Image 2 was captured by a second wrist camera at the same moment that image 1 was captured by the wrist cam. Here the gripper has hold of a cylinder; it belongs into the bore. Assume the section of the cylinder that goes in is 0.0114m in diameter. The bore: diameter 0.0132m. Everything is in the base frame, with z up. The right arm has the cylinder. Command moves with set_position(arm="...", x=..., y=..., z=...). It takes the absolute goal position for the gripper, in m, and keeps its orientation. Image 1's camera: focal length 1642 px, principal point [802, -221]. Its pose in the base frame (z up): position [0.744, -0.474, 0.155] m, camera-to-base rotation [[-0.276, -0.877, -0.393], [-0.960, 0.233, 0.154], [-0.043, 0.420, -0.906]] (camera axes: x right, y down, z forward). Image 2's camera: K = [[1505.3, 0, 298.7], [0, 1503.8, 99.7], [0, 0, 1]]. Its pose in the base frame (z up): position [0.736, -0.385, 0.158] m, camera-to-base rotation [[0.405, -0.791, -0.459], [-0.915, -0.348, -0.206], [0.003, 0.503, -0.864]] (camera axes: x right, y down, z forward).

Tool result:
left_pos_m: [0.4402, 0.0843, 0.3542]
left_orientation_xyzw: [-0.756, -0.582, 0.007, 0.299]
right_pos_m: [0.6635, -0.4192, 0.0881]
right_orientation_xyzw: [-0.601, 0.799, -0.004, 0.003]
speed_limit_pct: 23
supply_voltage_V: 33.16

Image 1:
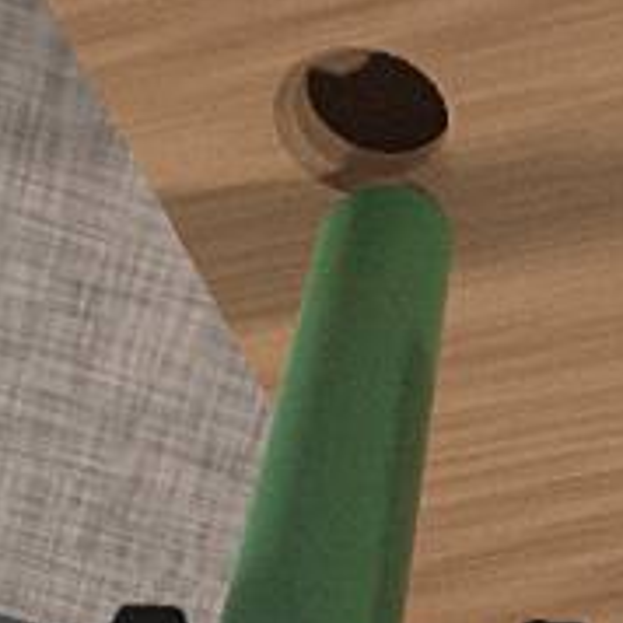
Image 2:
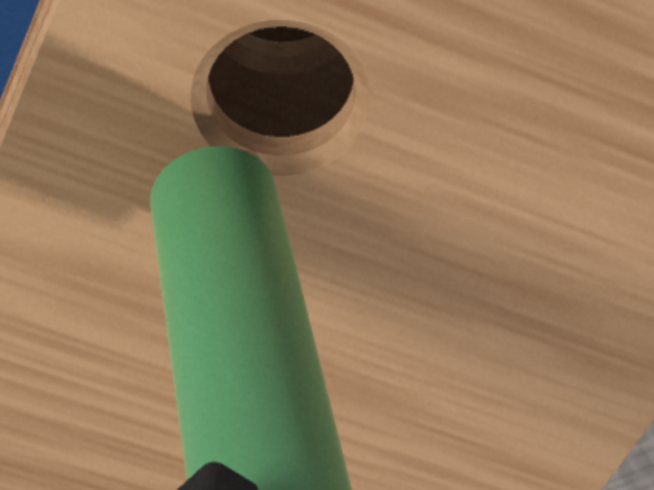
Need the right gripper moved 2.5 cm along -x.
set_position(arm="right", x=0.6385, y=-0.4192, z=0.0881)

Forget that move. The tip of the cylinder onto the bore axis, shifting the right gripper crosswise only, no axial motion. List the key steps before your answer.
Now at [0.6635, -0.4192, 0.0881]
Move by [0.0107, -0.0021, 0.0000]
x: 0.6635 + 0.0107 = 0.6742
y: -0.4192 - 0.0021 = -0.4213
z: 0.0881 + 0.0000 = 0.0881
Answer: set_position(arm="right", x=0.6742, y=-0.4213, z=0.0881)
